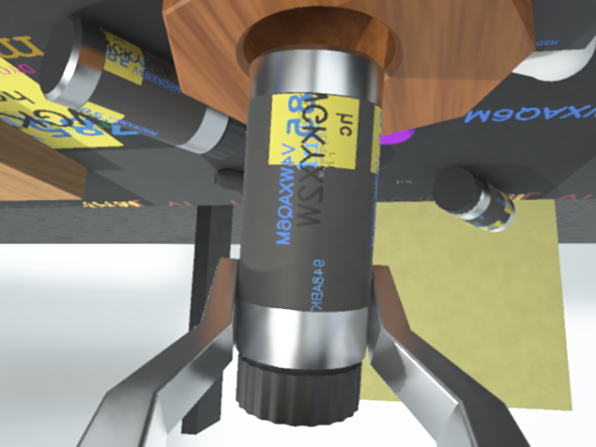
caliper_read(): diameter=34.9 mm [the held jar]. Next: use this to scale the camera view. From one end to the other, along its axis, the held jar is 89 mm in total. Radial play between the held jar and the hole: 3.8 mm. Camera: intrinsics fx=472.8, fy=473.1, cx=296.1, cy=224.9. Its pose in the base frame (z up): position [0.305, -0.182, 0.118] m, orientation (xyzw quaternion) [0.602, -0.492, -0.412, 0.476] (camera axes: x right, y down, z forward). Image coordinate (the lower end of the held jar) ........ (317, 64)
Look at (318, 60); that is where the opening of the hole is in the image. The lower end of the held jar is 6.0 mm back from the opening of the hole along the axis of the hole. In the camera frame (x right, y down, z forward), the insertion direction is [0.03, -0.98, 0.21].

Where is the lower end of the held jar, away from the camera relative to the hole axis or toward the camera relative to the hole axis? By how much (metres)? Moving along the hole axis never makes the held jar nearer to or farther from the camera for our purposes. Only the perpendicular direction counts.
0.008 m toward

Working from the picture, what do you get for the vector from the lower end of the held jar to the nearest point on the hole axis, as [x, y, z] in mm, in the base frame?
[-7.7, -1.9, 0.0]

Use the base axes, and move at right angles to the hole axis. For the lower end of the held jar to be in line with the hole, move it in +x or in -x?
-x

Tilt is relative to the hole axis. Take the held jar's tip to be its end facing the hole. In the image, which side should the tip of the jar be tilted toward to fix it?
Left

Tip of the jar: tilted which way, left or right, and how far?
2° to the right

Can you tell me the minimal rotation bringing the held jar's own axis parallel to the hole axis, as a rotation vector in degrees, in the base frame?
[-1, 14, 0]

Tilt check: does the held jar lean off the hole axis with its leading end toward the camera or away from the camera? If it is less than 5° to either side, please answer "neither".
toward

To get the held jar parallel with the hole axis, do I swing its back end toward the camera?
yes

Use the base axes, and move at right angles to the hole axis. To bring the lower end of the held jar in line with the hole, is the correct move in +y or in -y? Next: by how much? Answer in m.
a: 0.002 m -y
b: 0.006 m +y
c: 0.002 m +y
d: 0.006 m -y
a

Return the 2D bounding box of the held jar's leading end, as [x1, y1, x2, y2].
[258, 43, 377, 80]

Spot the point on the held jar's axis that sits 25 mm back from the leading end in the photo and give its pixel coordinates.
(311, 160)

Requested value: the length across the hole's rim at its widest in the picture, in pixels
153

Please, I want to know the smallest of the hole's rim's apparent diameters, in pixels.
84

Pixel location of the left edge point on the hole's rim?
(243, 59)

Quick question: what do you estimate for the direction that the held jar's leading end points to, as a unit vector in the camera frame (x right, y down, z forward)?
[0.06, -1.00, -0.03]

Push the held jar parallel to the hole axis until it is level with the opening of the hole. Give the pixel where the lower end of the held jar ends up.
(318, 43)

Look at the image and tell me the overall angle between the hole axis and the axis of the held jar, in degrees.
14
